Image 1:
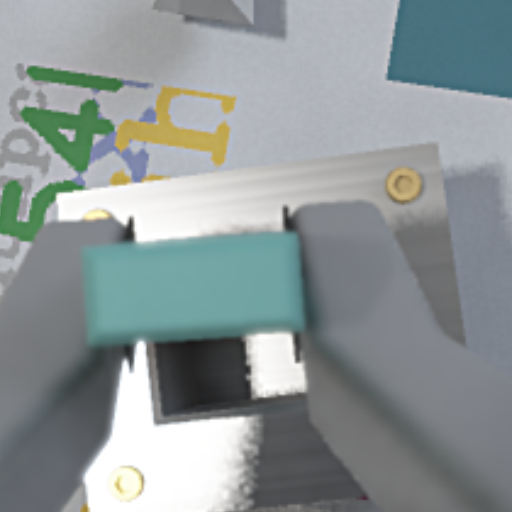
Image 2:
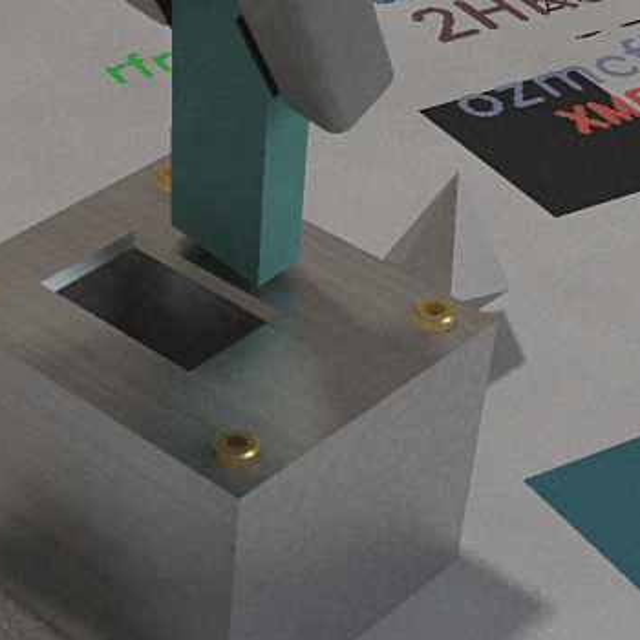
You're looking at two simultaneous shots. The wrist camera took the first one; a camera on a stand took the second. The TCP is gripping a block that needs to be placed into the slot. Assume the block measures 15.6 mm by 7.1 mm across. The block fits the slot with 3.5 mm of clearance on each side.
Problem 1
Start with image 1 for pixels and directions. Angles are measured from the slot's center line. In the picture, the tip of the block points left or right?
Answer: left
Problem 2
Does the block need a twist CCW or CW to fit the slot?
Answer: It needs a 3° twist CCW.
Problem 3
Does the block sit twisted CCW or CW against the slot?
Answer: It sits twisted 3° CW.
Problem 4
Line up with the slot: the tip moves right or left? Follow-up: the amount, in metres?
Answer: 0.002 m right
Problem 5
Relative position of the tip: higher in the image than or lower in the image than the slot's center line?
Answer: higher
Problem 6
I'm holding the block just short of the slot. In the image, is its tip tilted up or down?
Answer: Up
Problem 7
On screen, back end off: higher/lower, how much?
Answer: Lower, 7°
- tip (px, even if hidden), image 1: [222, 260]
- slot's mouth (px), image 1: [235, 356]
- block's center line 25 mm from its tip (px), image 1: [215, 267]
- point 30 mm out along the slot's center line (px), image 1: [202, 357]
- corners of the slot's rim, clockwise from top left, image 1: [148, 316], [309, 295], [323, 398], [160, 417]
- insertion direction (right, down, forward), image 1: [0.08, 0.09, 0.99]
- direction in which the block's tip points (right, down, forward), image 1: [-0.02, -0.03, 1.00]
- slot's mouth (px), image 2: [160, 298]
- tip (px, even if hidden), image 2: [234, 247]
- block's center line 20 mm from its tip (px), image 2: [238, 121]
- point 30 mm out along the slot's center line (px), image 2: [168, 79]
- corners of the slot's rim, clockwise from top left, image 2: [54, 283], [134, 238], [268, 313], [188, 363]
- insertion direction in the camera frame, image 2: [-0.01, 0.77, 0.64]
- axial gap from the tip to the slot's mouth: 0.001 m
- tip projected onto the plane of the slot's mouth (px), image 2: [233, 255]
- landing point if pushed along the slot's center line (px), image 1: [223, 261]
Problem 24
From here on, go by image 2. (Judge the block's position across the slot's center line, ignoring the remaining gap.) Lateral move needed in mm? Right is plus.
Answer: -9 mm
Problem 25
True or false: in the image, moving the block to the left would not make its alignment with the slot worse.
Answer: True
